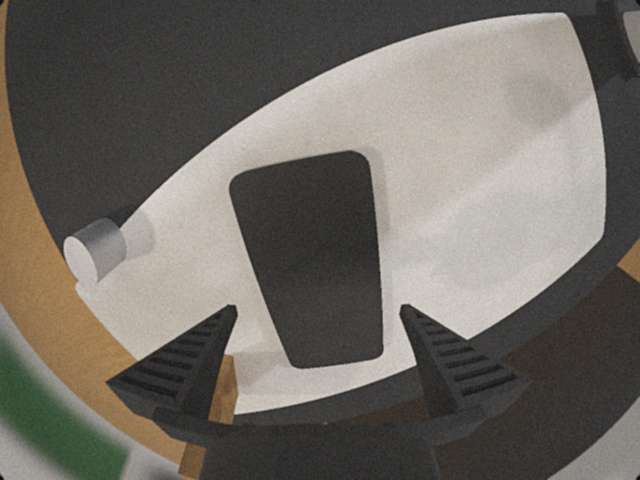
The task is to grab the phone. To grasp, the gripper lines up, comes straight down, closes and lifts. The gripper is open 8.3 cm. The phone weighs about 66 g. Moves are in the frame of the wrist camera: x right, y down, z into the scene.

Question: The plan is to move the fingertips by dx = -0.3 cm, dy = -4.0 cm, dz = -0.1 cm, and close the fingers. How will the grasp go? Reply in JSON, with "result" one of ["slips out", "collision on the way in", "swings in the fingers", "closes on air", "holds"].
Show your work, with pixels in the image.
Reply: Open fingertips: [229, 232] and [396, 231]
Their height above the table: 1.2 cm
Way in: clear.
Between the pads: nothing. They close 0.4 cm short of it.
Answer: {"result": "closes on air"}

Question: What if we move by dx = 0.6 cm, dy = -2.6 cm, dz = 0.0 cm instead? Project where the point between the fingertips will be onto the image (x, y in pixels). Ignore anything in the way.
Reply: [330, 259]

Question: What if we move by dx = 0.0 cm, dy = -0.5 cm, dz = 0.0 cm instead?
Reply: [318, 302]
